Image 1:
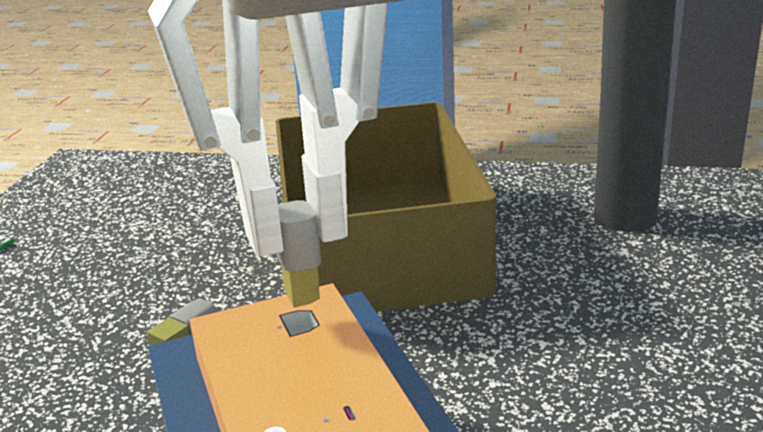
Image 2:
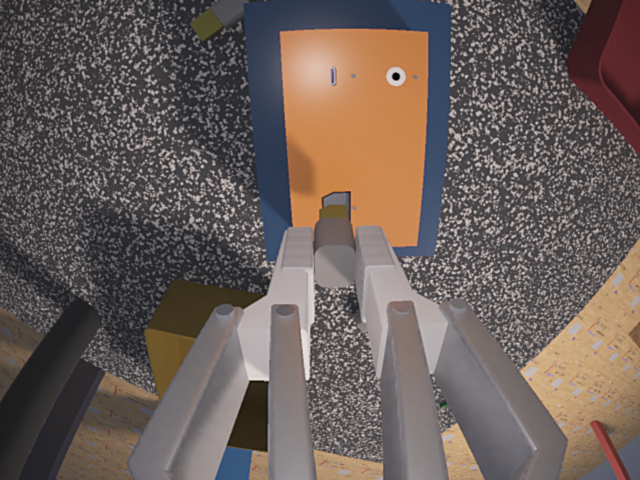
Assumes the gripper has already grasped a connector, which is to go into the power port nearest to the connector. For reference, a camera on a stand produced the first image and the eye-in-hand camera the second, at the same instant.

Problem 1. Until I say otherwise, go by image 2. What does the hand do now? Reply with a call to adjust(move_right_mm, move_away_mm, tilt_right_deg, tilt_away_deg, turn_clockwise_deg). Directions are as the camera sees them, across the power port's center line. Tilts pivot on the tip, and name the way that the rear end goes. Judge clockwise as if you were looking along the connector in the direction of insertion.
adjust(2.5, -0.1, 1, -1, -1)
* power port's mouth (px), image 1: [300, 321]
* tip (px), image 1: [302, 295]
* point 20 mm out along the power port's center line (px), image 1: [295, 280]
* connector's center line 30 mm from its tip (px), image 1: [295, 231]
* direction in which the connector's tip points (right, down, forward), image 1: [0.05, 0.89, 0.45]
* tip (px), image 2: [332, 220]
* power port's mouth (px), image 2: [336, 208]
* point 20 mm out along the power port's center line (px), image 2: [338, 226]
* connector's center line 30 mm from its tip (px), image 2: [334, 254]
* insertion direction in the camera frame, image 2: [-0.01, -0.47, 0.88]
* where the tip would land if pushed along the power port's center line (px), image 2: [331, 209]
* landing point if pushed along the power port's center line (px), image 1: [305, 319]
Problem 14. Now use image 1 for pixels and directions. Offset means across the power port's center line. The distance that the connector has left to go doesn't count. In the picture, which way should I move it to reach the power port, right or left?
left
